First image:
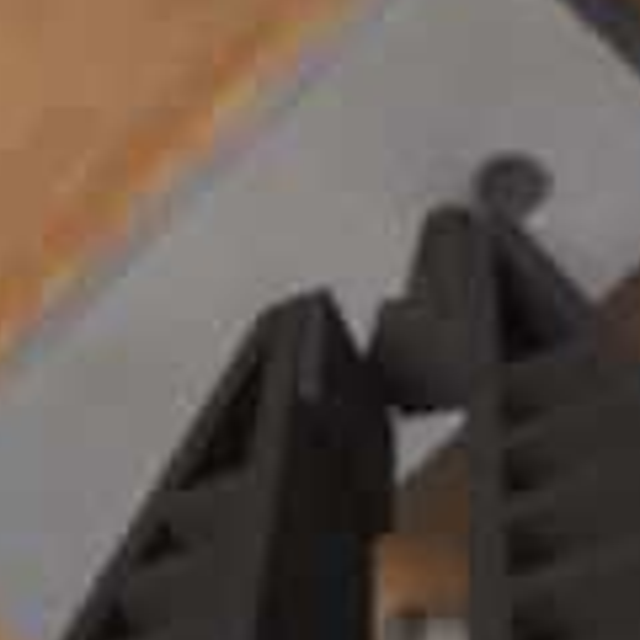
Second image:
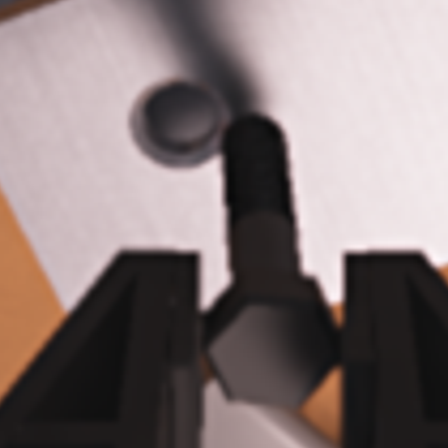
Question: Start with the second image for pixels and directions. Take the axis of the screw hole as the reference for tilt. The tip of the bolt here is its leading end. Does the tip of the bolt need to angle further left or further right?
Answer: Further right

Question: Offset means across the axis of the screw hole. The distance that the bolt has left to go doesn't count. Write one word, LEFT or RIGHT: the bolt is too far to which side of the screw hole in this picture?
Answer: RIGHT

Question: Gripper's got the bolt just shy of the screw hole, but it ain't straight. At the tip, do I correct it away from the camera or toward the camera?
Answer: Away
